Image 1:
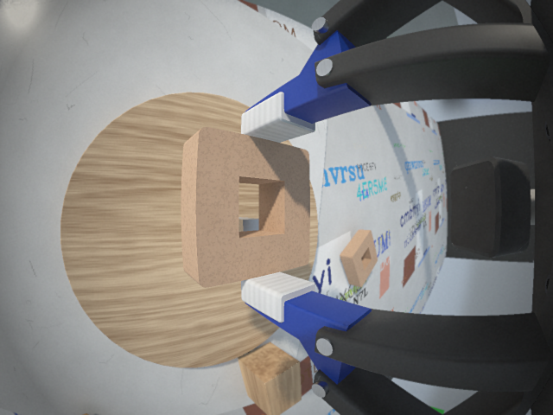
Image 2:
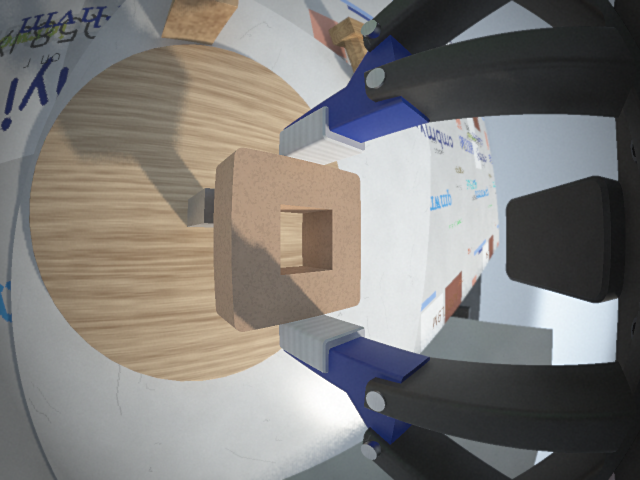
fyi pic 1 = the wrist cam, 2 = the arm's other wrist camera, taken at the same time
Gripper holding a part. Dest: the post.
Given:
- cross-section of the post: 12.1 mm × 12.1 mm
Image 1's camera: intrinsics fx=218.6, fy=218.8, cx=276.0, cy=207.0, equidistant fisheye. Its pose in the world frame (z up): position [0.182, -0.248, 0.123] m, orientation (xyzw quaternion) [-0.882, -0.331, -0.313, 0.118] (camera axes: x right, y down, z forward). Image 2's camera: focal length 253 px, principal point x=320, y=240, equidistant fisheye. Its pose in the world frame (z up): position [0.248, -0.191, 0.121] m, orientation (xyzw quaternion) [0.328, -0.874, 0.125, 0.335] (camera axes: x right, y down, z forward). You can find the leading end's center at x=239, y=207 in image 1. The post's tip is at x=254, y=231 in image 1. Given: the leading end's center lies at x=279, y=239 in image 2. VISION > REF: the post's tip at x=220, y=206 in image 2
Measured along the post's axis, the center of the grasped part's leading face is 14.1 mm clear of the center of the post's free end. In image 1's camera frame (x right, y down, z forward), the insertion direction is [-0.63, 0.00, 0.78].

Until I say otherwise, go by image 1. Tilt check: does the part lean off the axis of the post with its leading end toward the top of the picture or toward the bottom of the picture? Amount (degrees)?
0°

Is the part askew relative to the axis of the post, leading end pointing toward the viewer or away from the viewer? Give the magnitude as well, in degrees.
1° toward

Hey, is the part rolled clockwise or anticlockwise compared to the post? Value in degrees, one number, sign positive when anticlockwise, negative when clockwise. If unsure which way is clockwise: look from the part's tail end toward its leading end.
0

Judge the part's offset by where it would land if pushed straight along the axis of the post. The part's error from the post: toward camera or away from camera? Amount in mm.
Toward camera, 17.2 mm.

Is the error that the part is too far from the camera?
No
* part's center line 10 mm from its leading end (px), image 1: x=253, y=207
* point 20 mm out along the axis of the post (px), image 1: x=281, y=236
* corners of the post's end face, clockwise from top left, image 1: x=242, y=219, x=264, y=218, x=264, y=243, x=243, y=245
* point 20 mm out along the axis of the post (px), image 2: x=244, y=198
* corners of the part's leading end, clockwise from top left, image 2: x=216, y=162, x=330, y=181, x=330, y=297, x=216, y=316
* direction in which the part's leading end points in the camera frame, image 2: [-0.65, 0.00, 0.76]
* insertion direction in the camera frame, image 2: [-0.67, 0.00, 0.74]
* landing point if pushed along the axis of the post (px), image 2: x=259, y=239
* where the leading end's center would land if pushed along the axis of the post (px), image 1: x=223, y=207
